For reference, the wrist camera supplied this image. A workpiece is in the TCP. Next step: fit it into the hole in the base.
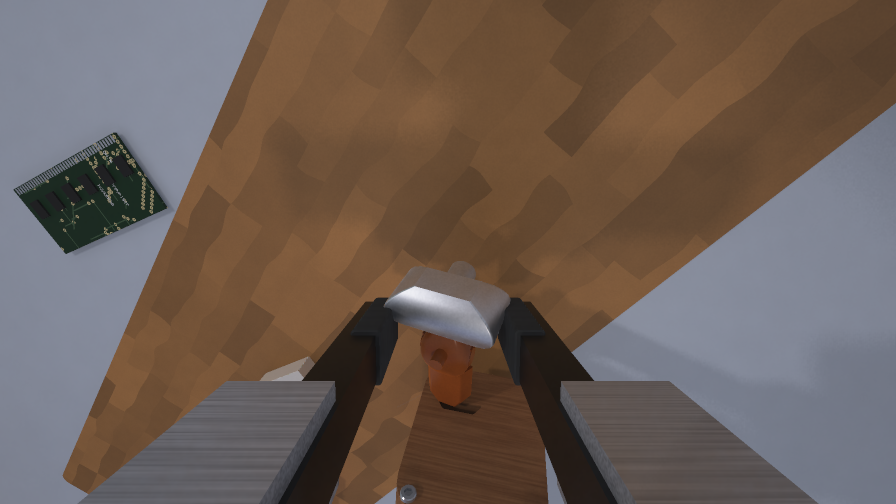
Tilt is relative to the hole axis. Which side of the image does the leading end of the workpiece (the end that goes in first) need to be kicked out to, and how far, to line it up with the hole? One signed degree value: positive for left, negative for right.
4°
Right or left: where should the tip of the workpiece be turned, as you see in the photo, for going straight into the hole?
left
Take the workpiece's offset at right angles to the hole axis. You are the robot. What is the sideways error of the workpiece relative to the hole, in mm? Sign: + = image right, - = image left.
-5.1 mm
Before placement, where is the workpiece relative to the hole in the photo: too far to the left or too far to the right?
It's too far to the left.
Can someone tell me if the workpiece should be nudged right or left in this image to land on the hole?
It should be nudged right.
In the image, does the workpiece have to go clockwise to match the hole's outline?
No.
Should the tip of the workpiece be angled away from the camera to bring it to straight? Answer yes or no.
no
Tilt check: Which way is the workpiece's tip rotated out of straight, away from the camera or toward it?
The tip is rotated 11° away from the camera.
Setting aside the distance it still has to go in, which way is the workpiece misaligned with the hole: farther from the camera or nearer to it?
Farther
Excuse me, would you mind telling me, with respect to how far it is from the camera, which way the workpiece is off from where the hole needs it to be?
Too far from the camera
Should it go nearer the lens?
Yes
